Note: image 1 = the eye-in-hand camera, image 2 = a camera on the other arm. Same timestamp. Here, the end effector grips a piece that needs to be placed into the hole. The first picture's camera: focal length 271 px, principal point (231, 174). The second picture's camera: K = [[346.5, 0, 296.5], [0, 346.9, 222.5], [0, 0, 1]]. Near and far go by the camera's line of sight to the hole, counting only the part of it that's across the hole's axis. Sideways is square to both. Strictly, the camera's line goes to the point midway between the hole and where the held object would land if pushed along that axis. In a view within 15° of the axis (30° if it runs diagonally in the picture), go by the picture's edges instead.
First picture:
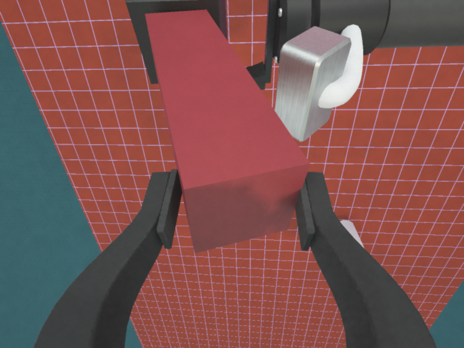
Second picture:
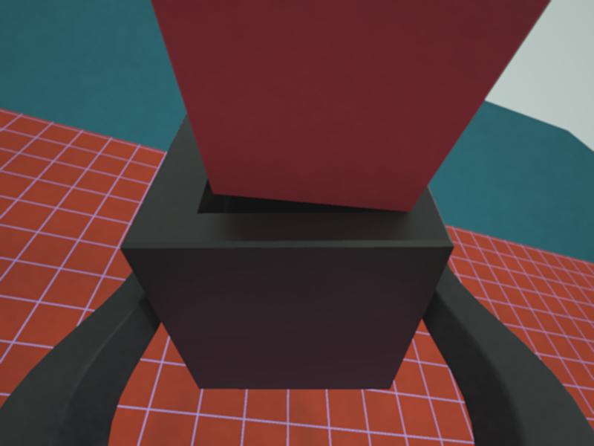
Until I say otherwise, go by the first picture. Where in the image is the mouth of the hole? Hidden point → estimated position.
(182, 44)
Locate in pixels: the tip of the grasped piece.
(180, 43)
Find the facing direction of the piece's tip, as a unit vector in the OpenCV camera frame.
[-0.28, -0.71, 0.64]
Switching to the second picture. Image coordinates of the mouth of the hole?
(296, 156)
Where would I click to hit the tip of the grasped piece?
(316, 127)
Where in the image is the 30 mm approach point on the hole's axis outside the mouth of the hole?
(293, 13)
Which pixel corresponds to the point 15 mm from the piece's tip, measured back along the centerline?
(324, 70)
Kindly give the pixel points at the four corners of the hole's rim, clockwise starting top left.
(226, 117), (367, 116), (394, 212), (196, 213)
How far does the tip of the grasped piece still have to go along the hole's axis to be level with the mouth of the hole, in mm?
8 mm
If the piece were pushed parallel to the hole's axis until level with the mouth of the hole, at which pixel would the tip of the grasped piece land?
(316, 156)
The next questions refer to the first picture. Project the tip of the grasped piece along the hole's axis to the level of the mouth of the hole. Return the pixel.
(181, 37)
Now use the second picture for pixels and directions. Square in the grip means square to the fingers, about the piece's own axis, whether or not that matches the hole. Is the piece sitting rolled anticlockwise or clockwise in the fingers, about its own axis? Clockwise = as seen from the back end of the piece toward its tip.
Clockwise
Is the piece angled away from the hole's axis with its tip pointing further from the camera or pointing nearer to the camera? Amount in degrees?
18° further
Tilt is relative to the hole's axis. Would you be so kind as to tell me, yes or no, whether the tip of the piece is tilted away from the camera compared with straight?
Yes
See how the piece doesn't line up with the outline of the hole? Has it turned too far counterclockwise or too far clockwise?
clockwise
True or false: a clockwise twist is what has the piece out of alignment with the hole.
True
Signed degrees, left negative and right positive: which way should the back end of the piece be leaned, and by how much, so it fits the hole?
-4°
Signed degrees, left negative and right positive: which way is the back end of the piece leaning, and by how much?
+4°
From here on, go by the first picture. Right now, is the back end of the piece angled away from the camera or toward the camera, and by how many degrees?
Toward the camera, 11 degrees
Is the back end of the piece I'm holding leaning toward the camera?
Yes.
